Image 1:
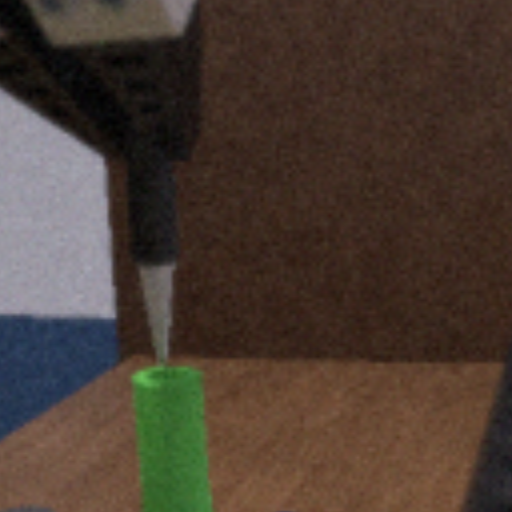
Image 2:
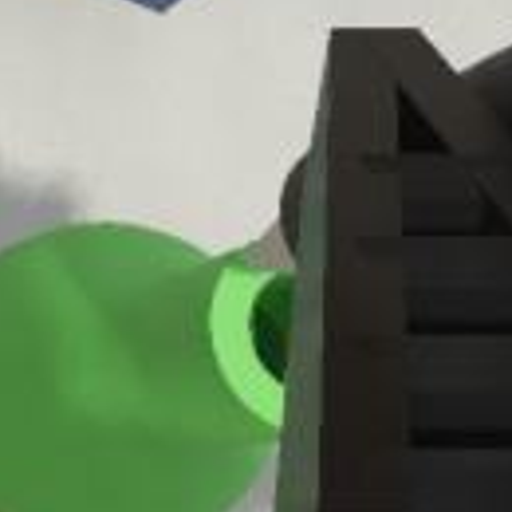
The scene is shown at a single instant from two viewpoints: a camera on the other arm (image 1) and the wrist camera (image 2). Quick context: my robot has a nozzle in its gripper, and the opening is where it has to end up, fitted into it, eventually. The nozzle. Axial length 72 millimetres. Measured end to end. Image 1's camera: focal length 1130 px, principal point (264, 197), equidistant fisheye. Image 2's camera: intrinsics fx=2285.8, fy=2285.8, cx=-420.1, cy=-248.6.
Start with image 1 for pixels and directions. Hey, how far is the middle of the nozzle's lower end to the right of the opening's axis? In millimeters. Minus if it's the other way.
-0.5

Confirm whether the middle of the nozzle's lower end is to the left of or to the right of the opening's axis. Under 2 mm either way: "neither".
neither

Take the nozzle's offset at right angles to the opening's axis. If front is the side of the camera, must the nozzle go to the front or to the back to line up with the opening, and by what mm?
To the front, 4.2 mm.

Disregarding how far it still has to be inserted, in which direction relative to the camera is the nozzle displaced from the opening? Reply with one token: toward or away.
away
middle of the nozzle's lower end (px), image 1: (162, 367)
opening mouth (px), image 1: (167, 375)
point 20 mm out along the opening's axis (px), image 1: (157, 237)
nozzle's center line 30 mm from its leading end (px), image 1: (149, 162)
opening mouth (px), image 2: (313, 331)
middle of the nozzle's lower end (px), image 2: (255, 260)
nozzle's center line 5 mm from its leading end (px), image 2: (285, 248)
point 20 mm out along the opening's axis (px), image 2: (461, 292)
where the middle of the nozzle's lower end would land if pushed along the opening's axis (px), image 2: (254, 260)
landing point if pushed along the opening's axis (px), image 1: (162, 368)
